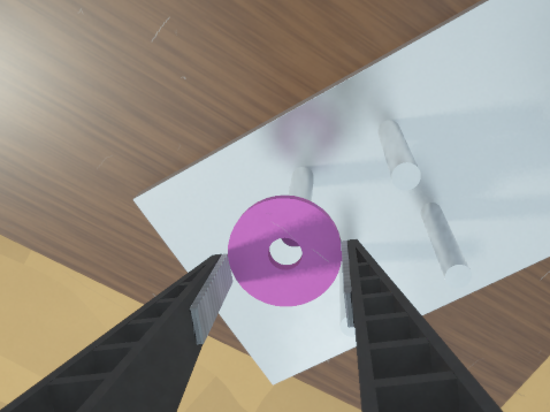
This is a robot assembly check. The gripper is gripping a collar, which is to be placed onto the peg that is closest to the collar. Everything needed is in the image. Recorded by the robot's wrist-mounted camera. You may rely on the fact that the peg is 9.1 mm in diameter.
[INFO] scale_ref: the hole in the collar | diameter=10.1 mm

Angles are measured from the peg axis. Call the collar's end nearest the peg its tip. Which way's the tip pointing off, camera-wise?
Away from the camera.
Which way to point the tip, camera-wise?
Toward the camera.
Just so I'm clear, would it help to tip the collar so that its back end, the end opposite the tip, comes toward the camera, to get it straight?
No
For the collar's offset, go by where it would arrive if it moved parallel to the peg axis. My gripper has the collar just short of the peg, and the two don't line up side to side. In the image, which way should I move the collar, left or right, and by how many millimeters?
Right, 1.7 mm
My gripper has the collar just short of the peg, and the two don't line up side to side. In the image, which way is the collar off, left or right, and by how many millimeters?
Left, 1.7 mm
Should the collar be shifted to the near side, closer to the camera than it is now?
Yes
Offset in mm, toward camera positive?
-1.0 mm
